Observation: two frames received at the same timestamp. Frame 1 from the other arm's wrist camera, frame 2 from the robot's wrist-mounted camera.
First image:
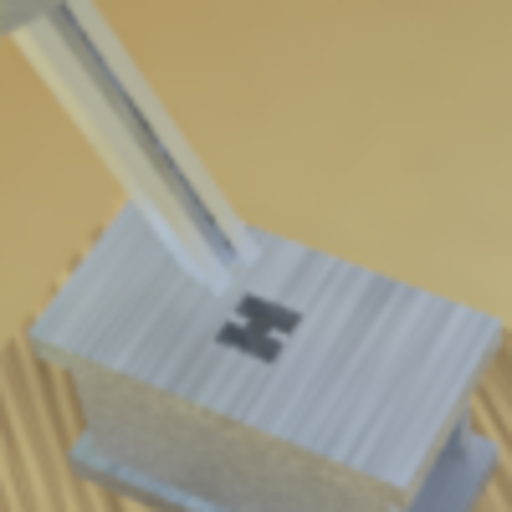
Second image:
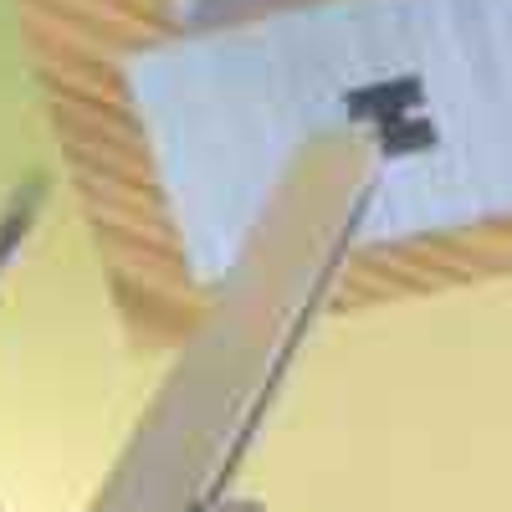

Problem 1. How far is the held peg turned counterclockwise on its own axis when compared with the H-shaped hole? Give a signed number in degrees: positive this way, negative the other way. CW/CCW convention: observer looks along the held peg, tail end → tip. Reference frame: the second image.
-19
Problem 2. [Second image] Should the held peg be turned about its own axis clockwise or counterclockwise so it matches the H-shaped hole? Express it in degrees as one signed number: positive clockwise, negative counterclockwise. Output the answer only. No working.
-19
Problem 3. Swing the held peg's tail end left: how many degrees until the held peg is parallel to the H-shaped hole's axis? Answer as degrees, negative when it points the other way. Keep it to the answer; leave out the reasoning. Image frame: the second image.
-9
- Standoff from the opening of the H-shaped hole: 11.2 mm
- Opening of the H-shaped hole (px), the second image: (390, 119)
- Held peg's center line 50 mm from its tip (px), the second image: (172, 483)
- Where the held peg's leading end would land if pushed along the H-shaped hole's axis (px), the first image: (232, 315)
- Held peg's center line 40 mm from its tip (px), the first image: (75, 52)
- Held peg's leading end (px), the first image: (222, 261)
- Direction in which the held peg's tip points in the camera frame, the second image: [0.39, -0.50, 0.77]
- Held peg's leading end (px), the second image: (344, 161)
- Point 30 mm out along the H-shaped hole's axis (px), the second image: (370, 223)
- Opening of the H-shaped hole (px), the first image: (258, 327)
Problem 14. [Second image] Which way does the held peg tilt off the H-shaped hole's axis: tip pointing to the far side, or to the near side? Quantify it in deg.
Near side, 15°
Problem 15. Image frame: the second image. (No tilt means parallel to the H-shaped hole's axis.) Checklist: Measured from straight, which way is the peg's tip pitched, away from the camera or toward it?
The tip is pitched 15° toward the camera.
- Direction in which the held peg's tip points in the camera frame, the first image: [0.32, 0.58, 0.74]
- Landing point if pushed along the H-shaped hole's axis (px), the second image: (353, 126)
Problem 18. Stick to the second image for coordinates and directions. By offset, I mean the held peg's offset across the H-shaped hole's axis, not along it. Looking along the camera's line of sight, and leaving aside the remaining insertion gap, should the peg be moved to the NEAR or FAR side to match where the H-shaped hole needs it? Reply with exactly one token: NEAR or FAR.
NEAR
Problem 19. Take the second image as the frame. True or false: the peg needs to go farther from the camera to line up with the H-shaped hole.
False
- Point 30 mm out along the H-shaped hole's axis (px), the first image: (234, 173)
